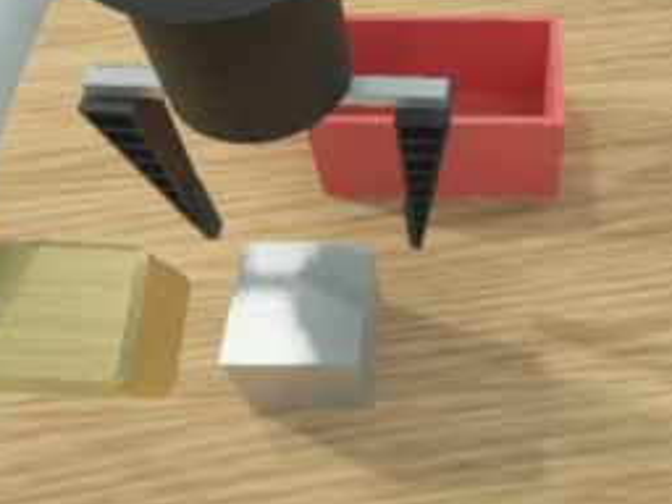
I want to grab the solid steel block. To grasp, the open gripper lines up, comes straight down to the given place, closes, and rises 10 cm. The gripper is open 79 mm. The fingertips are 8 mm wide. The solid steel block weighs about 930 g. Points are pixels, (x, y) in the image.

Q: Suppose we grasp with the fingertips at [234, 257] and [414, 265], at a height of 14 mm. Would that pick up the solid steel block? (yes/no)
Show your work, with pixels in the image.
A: Way in: clear.
Between the pads: nothing. They close 6 mm to the side of it.
Answer: no
